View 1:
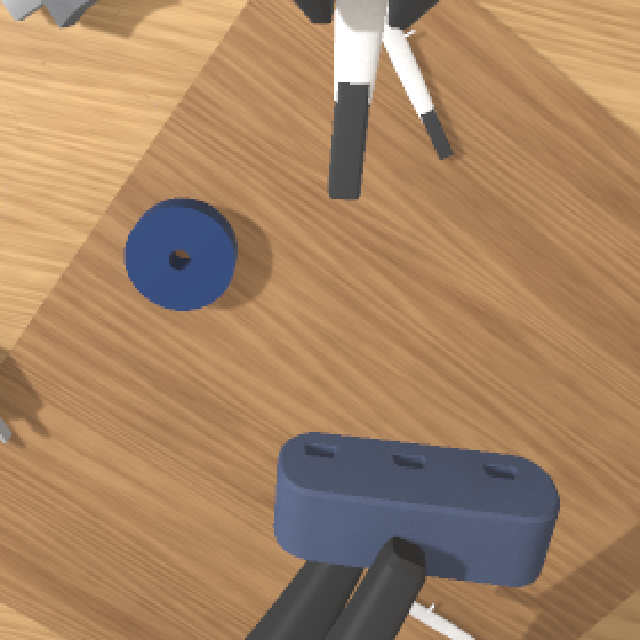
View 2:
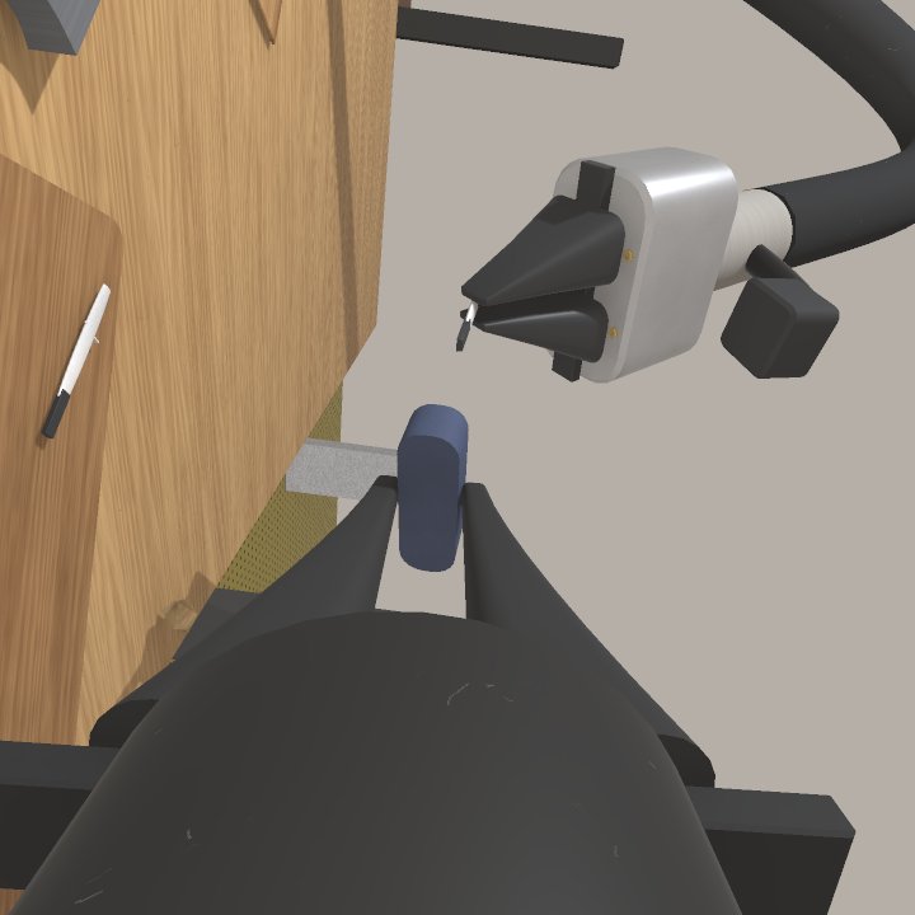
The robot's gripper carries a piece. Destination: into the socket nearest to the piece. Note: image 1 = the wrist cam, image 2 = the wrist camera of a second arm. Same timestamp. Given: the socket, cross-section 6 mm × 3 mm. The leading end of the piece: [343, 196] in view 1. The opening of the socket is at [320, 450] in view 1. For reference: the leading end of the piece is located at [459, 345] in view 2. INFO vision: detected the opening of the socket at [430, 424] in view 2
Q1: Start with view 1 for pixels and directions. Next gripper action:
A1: It's lined up and straight, so guide it straight in.
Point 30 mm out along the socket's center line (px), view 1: [332, 315]
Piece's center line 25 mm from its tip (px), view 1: [358, 34]
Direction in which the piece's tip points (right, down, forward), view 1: [-0.04, 0.90, 0.43]
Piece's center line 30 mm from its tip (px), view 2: [472, 311]
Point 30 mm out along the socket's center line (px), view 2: [448, 375]
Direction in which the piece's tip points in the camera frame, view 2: [-0.17, 0.59, -0.79]
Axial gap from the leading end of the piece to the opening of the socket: 51.9 mm
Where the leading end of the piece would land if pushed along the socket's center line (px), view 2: [430, 424]
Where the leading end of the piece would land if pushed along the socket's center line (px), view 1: [320, 450]
